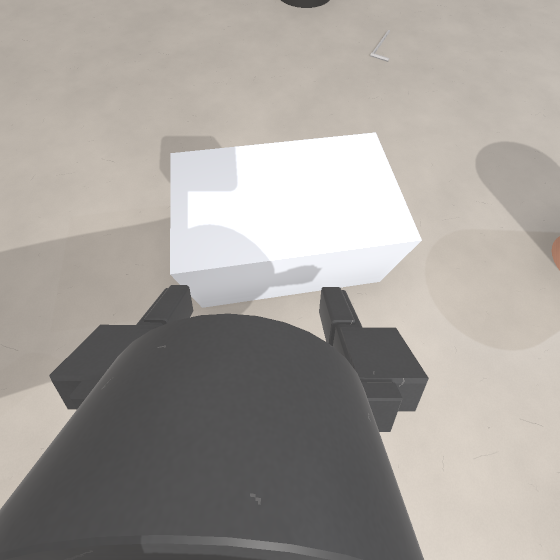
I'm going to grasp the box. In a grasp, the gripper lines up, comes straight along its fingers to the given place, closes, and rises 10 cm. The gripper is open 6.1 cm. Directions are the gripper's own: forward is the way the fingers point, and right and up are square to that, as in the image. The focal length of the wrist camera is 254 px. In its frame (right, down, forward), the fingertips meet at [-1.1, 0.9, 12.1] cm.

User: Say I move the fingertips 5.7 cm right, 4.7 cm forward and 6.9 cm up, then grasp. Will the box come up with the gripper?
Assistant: No.

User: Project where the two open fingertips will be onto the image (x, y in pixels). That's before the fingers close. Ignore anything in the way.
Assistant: [310, 137] and [428, 139]
